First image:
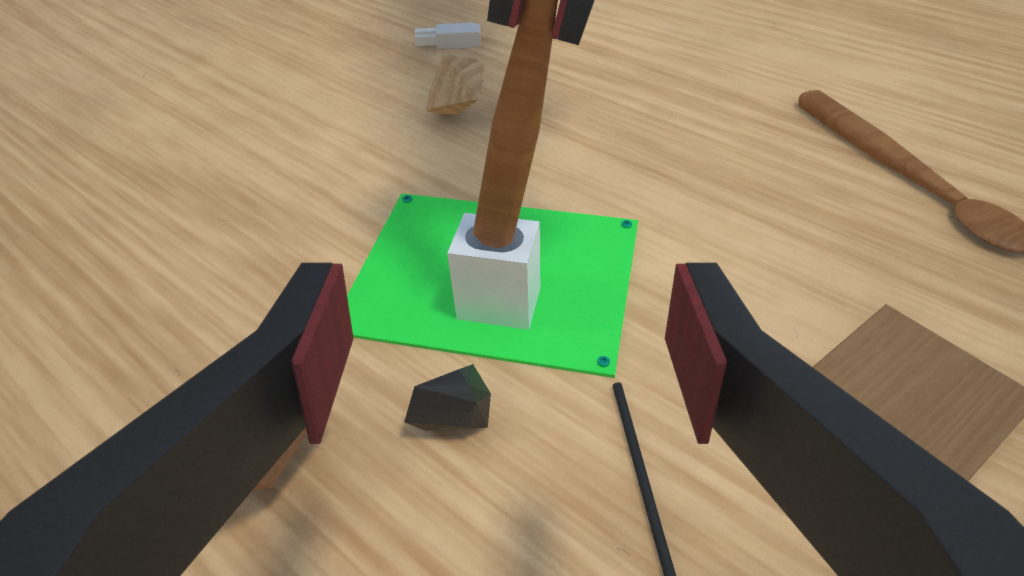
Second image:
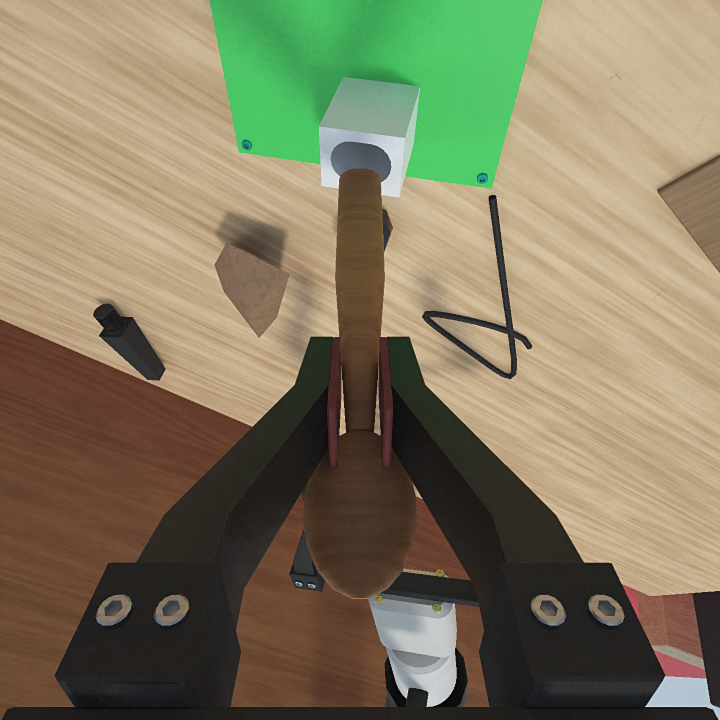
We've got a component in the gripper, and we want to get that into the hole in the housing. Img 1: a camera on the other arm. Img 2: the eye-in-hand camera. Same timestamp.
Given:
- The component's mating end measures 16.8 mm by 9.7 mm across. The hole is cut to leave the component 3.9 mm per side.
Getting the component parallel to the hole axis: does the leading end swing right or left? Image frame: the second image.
Right
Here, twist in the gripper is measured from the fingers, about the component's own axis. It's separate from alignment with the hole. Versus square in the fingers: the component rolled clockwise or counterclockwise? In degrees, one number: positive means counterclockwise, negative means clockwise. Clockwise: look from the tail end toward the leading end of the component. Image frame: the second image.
0
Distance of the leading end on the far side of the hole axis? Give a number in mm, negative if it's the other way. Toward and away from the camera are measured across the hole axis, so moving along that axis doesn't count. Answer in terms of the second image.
4.1
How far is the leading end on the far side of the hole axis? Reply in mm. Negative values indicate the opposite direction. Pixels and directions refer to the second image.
4.1
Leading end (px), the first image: (491, 241)
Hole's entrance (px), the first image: (494, 236)
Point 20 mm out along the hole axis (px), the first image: (491, 198)
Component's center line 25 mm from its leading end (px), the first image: (501, 195)
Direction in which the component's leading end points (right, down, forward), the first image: [-0.16, 0.64, 0.75]
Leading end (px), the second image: (360, 174)
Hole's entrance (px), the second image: (360, 163)
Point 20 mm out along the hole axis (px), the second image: (349, 193)
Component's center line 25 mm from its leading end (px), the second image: (360, 215)
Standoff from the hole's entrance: 1.2 mm
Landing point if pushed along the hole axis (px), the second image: (360, 173)
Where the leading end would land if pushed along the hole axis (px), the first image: (492, 243)
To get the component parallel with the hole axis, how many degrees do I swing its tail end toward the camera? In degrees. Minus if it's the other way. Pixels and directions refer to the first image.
-4
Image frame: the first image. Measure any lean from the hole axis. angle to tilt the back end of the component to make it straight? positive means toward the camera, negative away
-4°
